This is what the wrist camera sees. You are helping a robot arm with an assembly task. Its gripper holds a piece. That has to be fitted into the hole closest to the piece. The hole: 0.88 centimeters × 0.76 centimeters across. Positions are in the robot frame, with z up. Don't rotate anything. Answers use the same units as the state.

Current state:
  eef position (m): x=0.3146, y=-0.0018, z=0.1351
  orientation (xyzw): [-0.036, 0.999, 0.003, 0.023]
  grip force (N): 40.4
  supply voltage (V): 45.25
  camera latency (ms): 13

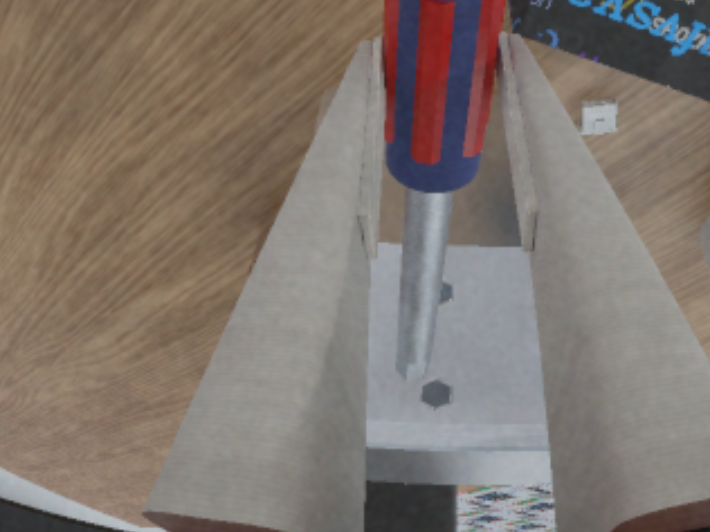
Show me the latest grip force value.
40.4 N
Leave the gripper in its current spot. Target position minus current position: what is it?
x=0.0000, y=0.0000, z=0.0000
